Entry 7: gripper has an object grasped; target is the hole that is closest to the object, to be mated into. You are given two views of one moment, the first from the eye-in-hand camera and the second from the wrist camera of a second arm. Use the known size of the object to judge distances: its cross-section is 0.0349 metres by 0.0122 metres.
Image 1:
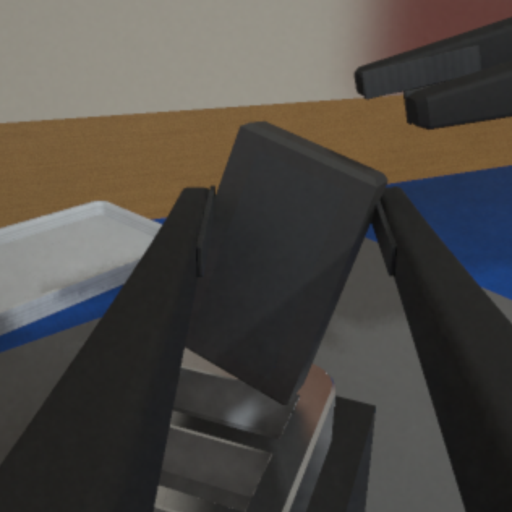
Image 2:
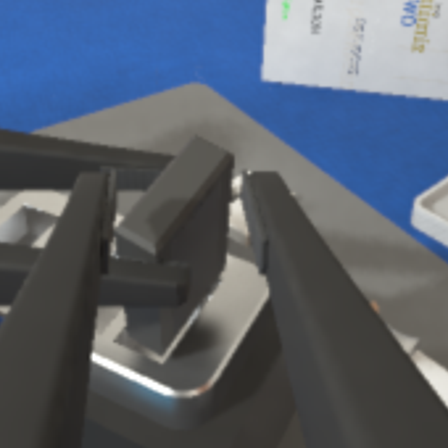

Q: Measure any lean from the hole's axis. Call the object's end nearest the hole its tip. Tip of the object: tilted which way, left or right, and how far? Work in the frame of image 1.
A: 17° to the left
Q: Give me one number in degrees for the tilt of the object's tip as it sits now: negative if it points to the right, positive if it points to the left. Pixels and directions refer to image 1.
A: +17°
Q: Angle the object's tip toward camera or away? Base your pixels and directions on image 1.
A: away
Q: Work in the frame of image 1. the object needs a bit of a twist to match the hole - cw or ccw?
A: ccw
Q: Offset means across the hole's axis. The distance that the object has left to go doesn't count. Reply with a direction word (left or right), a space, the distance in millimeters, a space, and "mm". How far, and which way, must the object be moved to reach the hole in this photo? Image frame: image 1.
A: left 4.5 mm
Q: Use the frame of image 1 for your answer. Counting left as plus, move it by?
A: 4.5 mm
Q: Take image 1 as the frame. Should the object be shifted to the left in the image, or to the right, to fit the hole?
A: It should be shifted to the left.
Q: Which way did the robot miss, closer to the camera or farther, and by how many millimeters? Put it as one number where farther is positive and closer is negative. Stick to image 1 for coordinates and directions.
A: +2.9 mm
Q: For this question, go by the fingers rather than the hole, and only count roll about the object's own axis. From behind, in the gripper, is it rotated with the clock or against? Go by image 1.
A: with
